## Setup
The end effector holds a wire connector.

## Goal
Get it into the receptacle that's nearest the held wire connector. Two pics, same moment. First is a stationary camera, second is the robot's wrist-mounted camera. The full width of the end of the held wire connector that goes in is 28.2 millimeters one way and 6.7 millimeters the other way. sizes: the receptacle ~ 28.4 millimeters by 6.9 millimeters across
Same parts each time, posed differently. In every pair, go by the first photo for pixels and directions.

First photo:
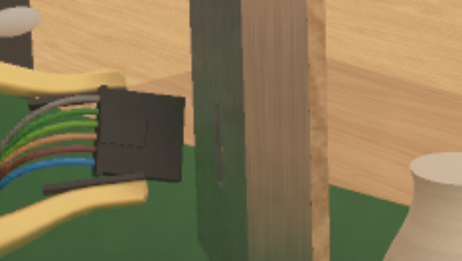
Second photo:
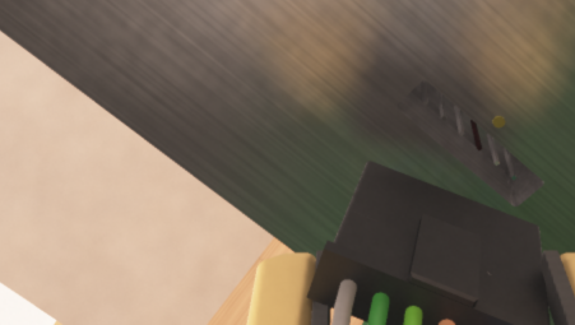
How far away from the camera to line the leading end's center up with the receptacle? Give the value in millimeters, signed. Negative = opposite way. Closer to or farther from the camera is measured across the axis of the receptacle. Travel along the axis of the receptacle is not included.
-6.8
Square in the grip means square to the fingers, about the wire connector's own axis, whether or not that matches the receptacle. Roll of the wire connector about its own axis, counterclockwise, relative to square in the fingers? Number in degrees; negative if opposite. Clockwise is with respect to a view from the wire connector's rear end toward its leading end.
-18
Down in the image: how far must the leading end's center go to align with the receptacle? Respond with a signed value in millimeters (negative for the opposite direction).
2.5
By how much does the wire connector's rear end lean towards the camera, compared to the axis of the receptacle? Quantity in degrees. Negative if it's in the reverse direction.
4
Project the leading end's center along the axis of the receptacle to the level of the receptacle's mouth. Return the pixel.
(212, 137)
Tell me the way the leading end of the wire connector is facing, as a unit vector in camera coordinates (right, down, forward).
[0.99, 0.12, 0.08]

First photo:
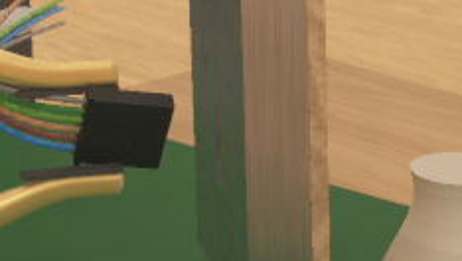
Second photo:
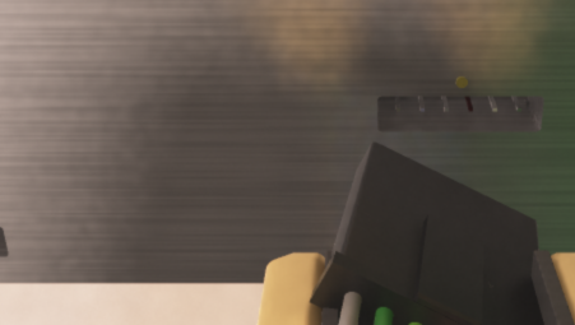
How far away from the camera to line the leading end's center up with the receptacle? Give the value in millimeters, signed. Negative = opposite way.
-3.5
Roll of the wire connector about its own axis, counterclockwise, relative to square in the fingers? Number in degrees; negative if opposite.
-24
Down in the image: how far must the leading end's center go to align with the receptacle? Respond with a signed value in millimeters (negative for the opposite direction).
5.4
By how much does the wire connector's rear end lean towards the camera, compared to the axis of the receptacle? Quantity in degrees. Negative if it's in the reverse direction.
3
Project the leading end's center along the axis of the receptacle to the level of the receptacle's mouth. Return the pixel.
(214, 128)
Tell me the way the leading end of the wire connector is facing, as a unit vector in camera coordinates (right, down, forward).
[0.99, 0.09, 0.06]

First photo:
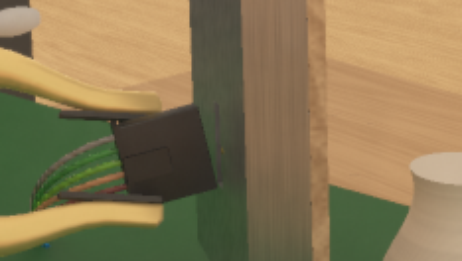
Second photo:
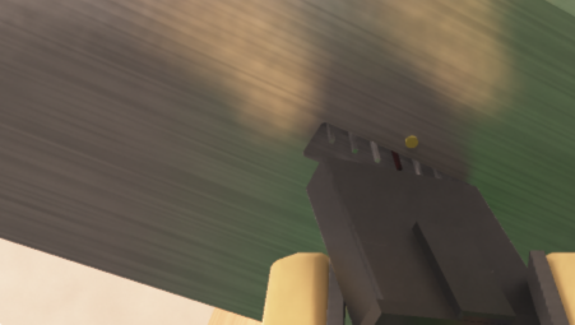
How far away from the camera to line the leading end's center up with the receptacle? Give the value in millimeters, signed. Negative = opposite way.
0.0
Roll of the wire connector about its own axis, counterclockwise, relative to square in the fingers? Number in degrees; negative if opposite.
-27
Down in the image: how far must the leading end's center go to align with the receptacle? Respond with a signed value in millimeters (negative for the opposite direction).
0.0
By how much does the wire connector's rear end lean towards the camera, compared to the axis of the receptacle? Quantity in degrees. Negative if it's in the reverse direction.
-2
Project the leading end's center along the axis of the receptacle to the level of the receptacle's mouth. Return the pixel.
(218, 144)
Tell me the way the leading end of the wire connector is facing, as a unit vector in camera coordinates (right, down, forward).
[0.97, -0.26, 0.02]
